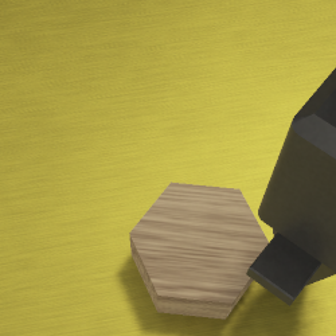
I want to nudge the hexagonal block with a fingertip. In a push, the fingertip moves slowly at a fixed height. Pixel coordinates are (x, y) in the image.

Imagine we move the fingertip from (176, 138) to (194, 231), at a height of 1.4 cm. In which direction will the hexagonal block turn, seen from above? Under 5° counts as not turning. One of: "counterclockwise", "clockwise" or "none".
none
